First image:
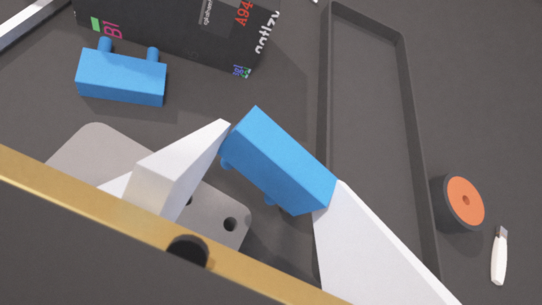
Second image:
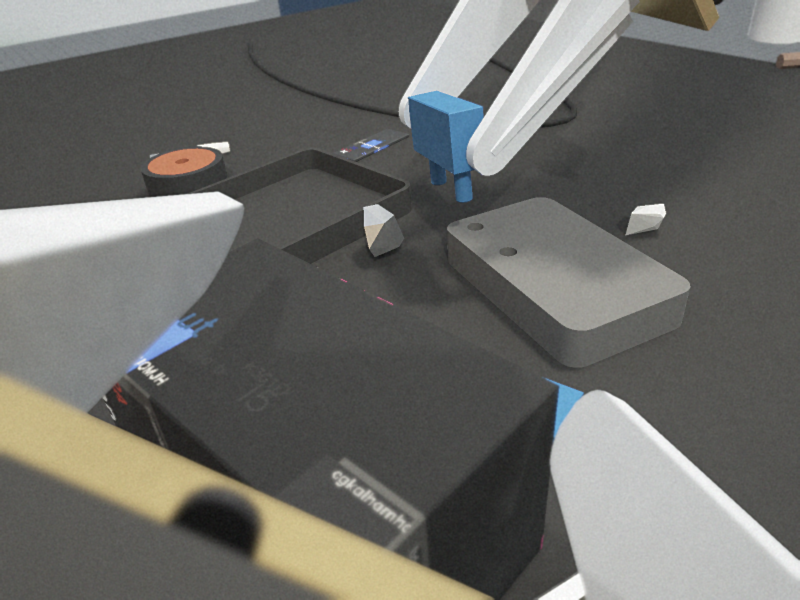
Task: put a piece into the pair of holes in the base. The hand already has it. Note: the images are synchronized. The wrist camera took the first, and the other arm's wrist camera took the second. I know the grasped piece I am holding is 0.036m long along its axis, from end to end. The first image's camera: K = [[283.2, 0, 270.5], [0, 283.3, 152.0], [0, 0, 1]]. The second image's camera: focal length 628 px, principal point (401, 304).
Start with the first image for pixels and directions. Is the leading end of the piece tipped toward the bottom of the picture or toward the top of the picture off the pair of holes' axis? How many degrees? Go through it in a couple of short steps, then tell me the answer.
Leading end at (248, 181)
30 mm back along its center line: (282, 161)
If it were straight, that would be at (273, 157)
The difference has a component of 2.9 px toward the bottom of the picture
At about 2.46 px/mm, that's 2.9 / 2.46 = 1.2 mm
Its tail end leans asin(1.2 / 30) = 2° that way, so its leading end points toward the top of the picture
Final answer: up, 2 degrees
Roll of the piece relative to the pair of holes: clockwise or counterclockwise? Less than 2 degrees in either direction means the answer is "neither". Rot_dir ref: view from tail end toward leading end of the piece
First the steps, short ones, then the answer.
Across its leading end, its midline runs from (221, 158) to (274, 202)
Matched to the pair of holes, that would run from (219, 161) to (276, 199)
So it's rolled about 6° clockwise
Final answer: clockwise
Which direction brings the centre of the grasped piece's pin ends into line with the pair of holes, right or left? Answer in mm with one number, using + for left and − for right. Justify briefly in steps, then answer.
Leading end at (248, 181), pair of holes at (208, 211)
Gap along the axis ≈ 23.1 mm
Pushed straight in, it lands at (235, 194)
Its miss has a component of 25.5 px right
Scale that way ≈ 1.93 px/mm
Offset = 25.5 / 1.93 = 13.2 mm
Final answer: 13.2
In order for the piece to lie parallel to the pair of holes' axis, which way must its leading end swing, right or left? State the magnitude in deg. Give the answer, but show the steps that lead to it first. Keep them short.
Leading end at (248, 181)
30 mm back along its center line: (282, 161)
If it were straight, that would be at (273, 157)
The difference has a component of 8.8 px right
At about 2.49 px/mm, that's 8.8 / 2.49 = 3.5 mm
Its tail end leans asin(3.5 / 30) = 7° that way, so its leading end points left
Final answer: right, 7 degrees
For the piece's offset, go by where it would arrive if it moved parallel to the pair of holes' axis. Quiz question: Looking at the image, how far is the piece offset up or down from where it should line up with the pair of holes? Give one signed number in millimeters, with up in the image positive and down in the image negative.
+10.2 mm
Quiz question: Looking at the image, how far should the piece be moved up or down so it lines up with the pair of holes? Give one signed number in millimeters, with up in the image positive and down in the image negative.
-10.2 mm
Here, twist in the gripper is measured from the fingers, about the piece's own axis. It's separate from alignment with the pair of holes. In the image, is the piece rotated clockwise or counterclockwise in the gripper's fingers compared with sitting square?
clockwise
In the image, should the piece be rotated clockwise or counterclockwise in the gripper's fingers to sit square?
counterclockwise
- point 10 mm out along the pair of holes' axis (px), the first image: (212, 206)
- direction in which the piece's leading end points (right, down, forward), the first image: [-0.49, 0.33, 0.81]
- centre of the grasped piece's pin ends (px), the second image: (451, 191)
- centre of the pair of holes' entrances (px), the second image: (491, 238)
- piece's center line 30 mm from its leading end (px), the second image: (444, 117)
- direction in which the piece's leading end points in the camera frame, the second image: [0.13, 0.87, 0.48]
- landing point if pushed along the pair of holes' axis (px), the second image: (452, 240)
